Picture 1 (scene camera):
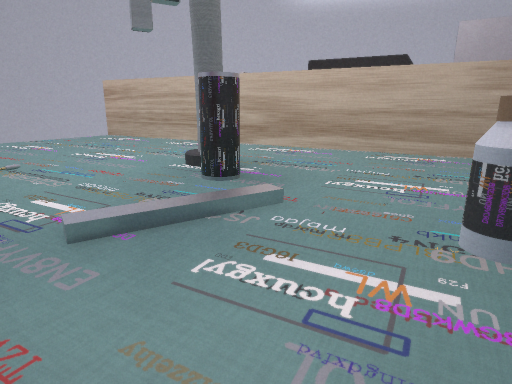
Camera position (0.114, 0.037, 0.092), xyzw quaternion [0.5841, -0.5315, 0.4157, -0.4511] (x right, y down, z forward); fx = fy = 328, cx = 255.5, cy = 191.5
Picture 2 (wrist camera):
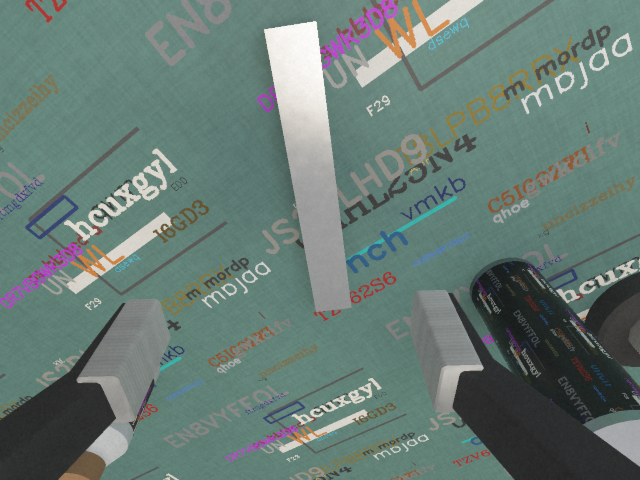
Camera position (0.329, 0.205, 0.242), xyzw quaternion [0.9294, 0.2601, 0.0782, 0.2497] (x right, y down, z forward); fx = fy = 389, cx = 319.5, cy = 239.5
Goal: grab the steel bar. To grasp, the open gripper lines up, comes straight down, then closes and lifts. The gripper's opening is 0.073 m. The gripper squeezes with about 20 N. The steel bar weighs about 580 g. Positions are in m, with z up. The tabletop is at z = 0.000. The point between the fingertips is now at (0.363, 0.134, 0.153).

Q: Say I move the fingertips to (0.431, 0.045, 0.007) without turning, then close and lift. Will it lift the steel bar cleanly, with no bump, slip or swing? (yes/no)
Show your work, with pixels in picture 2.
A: Open fingertips: (271, 300) and (366, 297)
Their height above the table: 0.007 m
Way in: clear.
The fingers overlap it by 0.007 m from their tips.
Width at the pads: 0.027 m
Once gripped, the pads press on it head-on.
Weight: about 580 g
Center of mass: (316, 190), 0.091 m horizontally from the middle of where it's gripped
That's more twist than the pads can resist.
Answer: no

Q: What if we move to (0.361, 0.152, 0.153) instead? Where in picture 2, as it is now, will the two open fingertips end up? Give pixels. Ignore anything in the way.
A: (180, 275) and (444, 267)

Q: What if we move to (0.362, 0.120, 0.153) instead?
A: (146, 347) and (380, 340)

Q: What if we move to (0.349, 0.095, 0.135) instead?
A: (106, 338) and (303, 332)

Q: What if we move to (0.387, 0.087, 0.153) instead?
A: (182, 428) and (381, 422)
